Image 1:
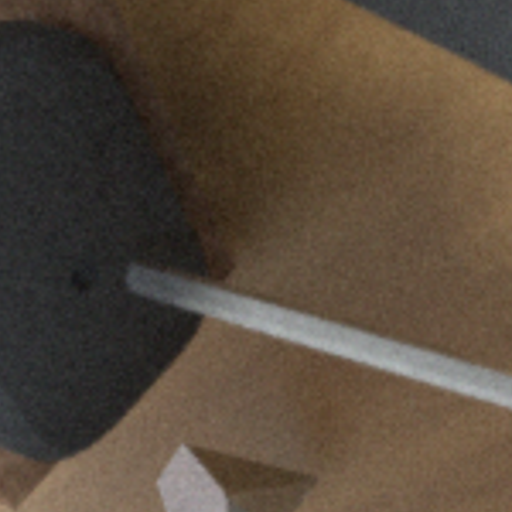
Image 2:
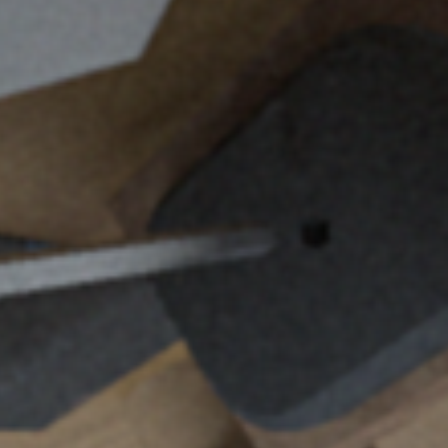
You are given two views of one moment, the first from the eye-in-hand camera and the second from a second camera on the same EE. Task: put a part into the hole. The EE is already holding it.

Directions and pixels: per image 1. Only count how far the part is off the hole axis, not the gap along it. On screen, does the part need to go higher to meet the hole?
No
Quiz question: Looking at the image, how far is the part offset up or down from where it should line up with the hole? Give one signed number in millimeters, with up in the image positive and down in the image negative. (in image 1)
+1.5 mm
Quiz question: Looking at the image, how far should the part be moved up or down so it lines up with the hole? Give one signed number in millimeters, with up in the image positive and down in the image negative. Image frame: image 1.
-1.5 mm
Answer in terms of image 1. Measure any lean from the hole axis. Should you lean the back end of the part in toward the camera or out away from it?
away
